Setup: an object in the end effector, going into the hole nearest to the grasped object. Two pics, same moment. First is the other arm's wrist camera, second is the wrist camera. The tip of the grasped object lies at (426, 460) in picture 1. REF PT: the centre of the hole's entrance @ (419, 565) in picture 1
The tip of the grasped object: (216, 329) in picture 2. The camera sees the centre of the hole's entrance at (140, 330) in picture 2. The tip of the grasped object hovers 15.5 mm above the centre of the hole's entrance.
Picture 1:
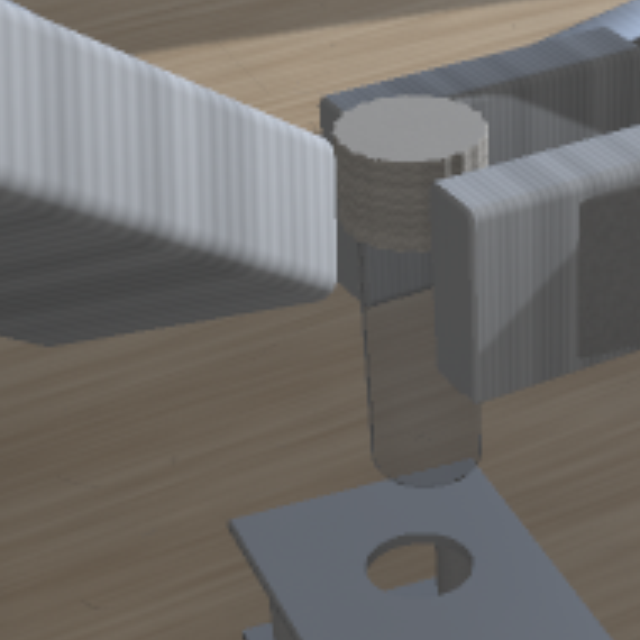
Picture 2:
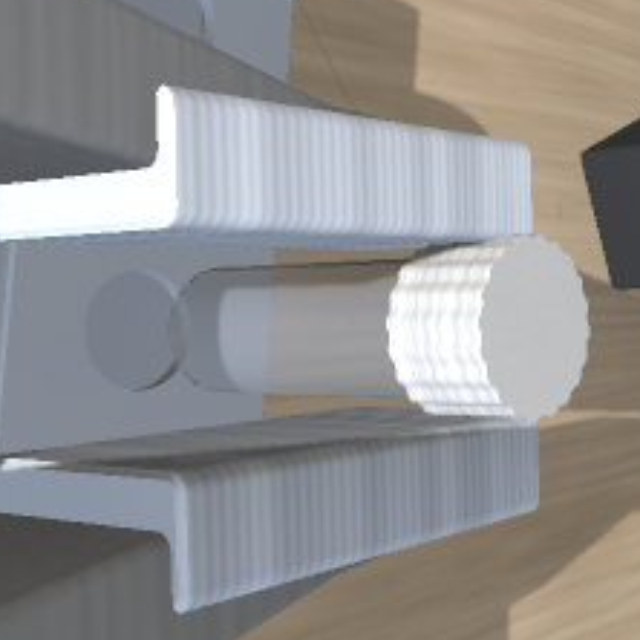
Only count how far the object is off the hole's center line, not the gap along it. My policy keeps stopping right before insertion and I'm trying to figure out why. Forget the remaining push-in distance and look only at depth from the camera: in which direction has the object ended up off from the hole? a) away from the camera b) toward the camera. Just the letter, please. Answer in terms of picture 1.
a

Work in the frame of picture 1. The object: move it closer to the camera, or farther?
Closer

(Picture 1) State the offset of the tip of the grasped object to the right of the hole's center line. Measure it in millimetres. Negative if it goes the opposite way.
2

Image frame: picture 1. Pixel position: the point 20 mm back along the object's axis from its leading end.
(419, 317)

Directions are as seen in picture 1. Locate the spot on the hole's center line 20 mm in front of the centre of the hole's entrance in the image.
(412, 433)

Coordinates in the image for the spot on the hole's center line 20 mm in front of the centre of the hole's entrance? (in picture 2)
(258, 329)

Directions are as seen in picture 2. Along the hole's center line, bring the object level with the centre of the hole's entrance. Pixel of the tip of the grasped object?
(126, 330)

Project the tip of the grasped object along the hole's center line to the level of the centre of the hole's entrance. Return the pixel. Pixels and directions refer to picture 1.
(431, 560)

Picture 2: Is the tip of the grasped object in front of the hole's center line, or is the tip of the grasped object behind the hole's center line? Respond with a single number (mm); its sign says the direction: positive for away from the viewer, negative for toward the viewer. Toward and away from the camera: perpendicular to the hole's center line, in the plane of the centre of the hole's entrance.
-2

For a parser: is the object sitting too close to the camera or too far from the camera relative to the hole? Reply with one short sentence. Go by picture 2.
It is too close to the camera.
